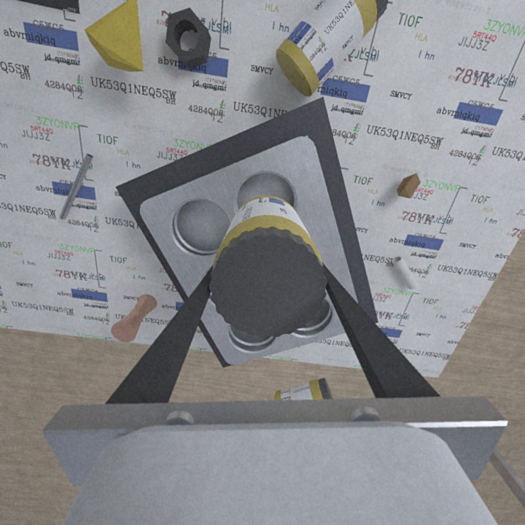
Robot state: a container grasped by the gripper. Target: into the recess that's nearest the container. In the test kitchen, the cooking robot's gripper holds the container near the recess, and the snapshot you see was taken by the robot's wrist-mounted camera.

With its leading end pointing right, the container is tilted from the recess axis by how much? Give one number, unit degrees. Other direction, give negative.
0.0
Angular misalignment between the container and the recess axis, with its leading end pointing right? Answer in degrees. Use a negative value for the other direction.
0.0
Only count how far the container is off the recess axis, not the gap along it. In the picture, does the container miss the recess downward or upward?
It misses downward in the picture.
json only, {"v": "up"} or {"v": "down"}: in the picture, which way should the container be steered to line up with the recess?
{"v": "up"}
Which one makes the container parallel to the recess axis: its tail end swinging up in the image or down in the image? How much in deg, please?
0.0°
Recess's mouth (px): [265, 204]
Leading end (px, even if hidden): [266, 229]
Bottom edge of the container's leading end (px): [266, 258]
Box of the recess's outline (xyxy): [235, 172, 295, 233]
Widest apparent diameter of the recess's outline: 61 px
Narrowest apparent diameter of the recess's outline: 60 px
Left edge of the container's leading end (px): [235, 229]
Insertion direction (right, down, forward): [0.00, -0.39, 0.92]
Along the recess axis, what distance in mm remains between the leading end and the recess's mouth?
Unclear from nearly end-on: probably 41 to 67 mm. A look from the side would help.
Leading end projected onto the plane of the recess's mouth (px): [265, 213]
